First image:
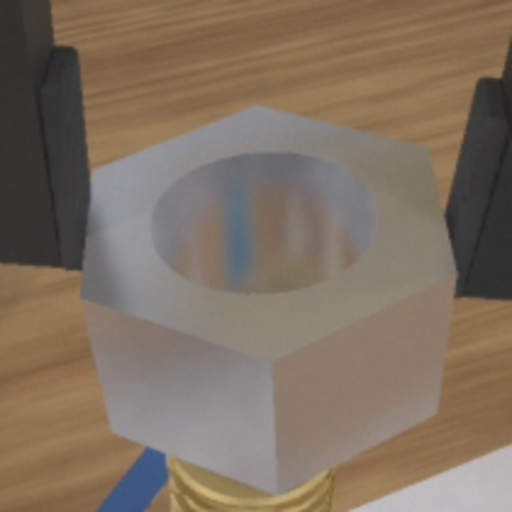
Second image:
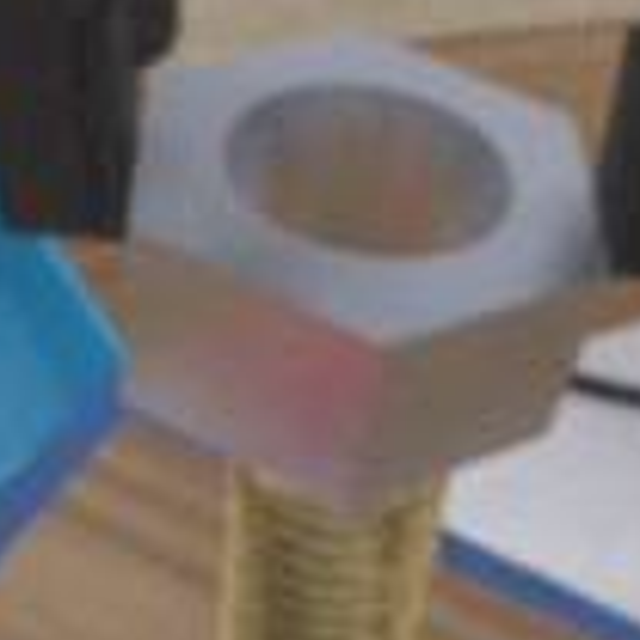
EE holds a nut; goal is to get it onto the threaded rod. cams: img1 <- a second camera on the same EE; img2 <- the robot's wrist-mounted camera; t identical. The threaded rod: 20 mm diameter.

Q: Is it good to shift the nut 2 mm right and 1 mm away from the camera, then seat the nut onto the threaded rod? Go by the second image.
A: Not yet. Swing the nut's tail end 3° left, pivoting on its leading end. Then make that move, and slide it straight on.
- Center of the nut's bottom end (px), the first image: (270, 360)
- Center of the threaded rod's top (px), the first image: (251, 436)
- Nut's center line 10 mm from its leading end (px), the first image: (266, 281)
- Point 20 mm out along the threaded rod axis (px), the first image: (253, 294)
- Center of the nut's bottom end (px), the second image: (335, 333)
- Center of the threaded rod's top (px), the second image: (345, 420)
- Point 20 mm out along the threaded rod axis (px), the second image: (370, 240)
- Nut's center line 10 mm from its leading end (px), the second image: (355, 238)
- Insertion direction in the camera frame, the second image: [-0.09, 0.55, 0.83]
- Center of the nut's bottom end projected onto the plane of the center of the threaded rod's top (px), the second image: (324, 425)
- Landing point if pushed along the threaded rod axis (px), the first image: (267, 431)
